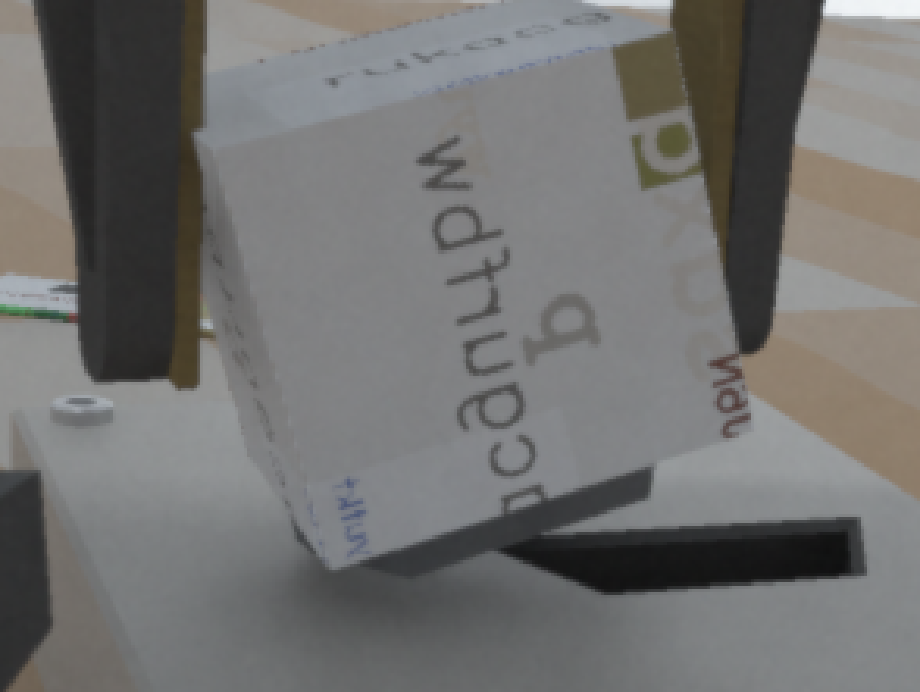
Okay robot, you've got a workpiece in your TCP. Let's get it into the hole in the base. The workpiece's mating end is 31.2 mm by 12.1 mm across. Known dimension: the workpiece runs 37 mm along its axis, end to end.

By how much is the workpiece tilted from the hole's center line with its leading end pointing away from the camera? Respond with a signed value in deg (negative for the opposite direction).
5

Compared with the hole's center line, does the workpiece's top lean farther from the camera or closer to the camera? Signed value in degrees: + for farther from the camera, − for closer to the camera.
-5

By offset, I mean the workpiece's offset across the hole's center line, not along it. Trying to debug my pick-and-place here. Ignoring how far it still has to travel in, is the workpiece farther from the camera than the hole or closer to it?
Closer

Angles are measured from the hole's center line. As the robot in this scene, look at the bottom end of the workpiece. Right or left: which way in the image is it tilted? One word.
right

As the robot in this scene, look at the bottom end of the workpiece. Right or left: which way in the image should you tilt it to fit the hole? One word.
left

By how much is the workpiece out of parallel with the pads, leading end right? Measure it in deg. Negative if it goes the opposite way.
16

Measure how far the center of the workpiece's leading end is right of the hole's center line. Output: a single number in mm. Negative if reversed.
-15.7

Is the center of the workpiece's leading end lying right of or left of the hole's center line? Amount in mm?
left, 15.7 mm

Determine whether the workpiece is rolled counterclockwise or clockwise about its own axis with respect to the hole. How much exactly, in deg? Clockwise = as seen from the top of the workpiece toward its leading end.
clockwise, 1 degree
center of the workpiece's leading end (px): [510, 515]
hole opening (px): [704, 555]
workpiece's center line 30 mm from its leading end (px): [419, 151]
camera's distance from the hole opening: 19.1 cm
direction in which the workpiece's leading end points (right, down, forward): [0.17, 0.92, 0.35]
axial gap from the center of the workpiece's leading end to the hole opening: 4.3 mm
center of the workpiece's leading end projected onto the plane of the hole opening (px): [507, 567]
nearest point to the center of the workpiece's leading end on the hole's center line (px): [707, 505]
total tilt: 16 degrees
